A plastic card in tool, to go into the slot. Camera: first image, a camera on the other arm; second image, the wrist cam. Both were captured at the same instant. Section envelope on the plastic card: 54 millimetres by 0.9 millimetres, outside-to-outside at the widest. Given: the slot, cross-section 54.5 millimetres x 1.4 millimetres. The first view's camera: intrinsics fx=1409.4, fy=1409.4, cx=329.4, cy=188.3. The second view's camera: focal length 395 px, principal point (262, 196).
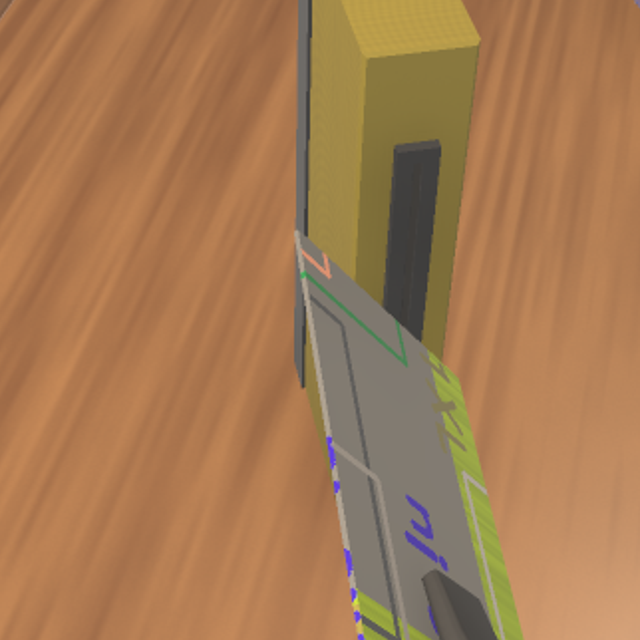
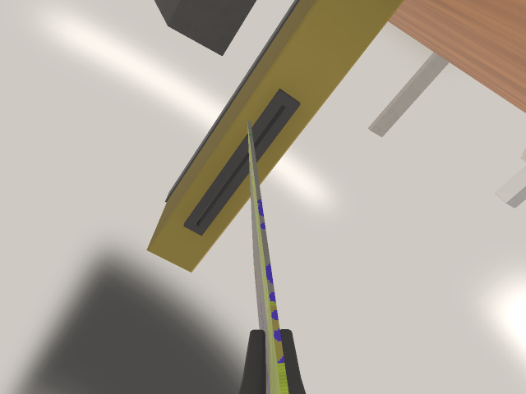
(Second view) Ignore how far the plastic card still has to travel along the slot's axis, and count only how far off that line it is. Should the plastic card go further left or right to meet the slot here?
left
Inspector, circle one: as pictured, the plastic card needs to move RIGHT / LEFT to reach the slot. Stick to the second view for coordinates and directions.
Left
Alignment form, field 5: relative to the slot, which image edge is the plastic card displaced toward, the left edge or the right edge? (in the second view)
Right edge
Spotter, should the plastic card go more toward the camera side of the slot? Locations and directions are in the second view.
Yes
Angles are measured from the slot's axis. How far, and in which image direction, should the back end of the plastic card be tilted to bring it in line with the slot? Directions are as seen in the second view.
5° to the left
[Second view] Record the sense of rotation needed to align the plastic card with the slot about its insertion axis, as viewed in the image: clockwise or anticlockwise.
clockwise
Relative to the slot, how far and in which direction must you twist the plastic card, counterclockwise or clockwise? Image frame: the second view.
Twist it 36° clockwise.
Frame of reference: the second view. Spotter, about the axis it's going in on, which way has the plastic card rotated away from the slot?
Counterclockwise
